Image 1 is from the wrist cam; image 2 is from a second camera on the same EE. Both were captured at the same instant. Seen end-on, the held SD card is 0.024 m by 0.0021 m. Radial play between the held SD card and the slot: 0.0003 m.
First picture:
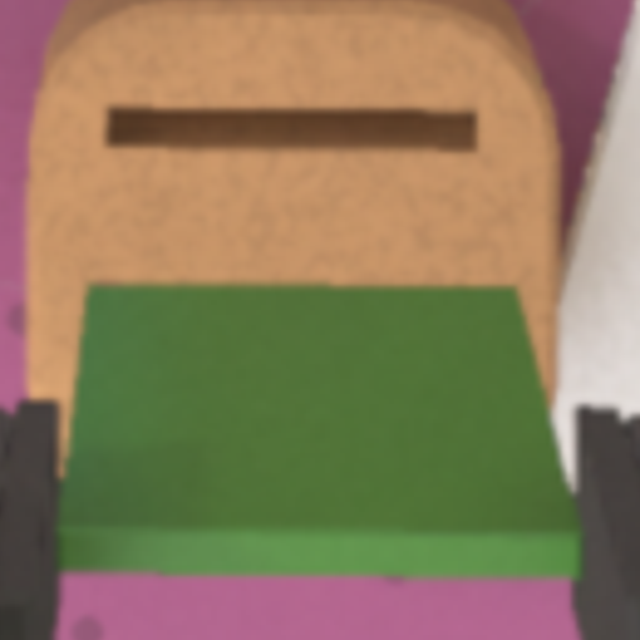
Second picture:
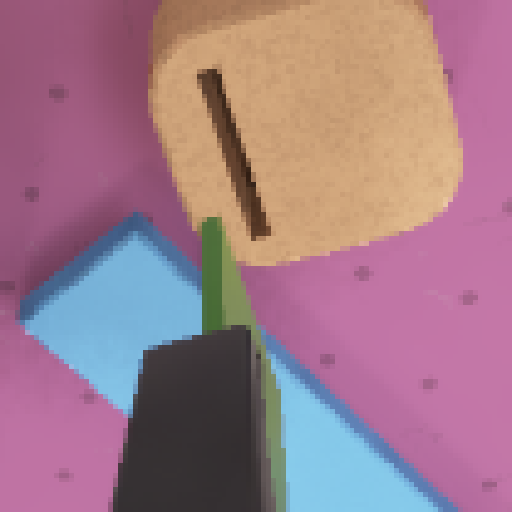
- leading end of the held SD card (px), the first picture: (301, 301)
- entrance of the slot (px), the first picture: (291, 129)
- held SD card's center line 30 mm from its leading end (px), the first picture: (318, 535)
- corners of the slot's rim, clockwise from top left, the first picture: (104, 106), (478, 109), (478, 151), (104, 148)
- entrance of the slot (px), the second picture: (235, 156)
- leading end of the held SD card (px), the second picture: (241, 306)
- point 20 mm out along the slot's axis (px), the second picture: (239, 245)
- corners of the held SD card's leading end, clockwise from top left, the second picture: (200, 218), (219, 213), (280, 389), (261, 393)
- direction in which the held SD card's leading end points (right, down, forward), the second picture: [0.01, -0.61, 0.80]
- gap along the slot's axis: 0.032 m
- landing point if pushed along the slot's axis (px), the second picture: (234, 157)
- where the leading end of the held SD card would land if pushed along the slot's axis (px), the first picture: (289, 127)
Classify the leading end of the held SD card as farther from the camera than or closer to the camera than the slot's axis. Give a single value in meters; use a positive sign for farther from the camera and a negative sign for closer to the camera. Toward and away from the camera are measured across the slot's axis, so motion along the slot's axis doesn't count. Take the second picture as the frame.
0.000
